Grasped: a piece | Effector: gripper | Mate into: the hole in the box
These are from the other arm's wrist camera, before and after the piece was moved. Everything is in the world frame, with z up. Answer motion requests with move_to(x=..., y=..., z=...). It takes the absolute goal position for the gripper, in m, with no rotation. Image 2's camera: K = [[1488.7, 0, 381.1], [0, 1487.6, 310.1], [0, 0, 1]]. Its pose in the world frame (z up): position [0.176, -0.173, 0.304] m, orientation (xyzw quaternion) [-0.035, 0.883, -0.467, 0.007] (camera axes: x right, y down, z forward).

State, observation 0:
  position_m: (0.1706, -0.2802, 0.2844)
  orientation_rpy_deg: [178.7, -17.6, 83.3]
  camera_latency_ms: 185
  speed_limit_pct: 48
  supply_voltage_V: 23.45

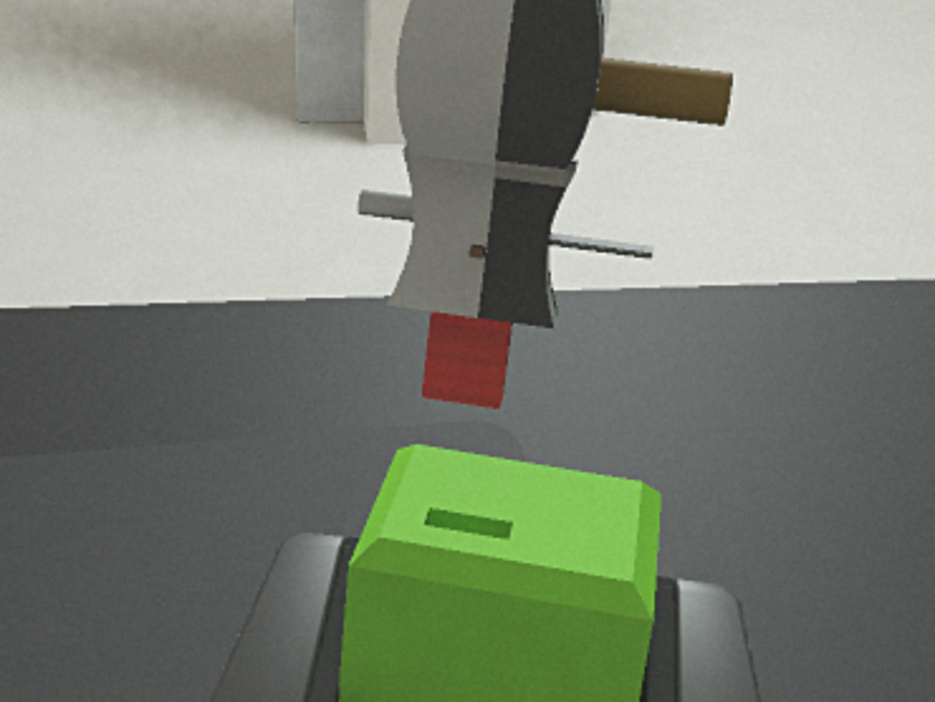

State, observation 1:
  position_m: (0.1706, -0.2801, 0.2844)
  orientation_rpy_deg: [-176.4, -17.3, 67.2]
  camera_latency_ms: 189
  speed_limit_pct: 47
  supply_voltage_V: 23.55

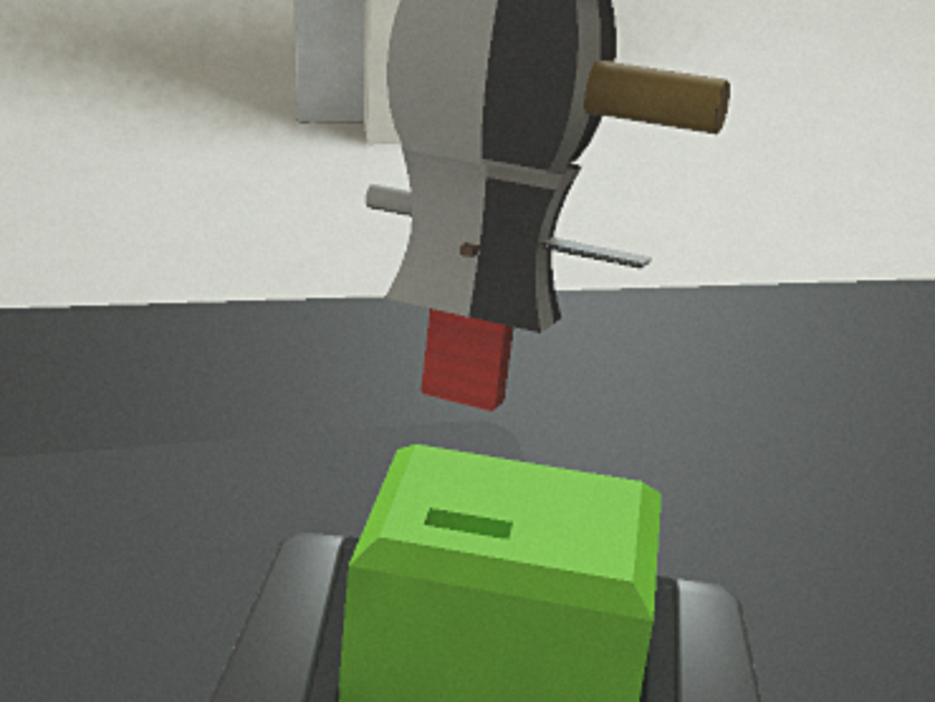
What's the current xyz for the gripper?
(0.1706, -0.2801, 0.2844)

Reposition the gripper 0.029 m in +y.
move_to(x=0.1706, y=-0.2511, z=0.2844)
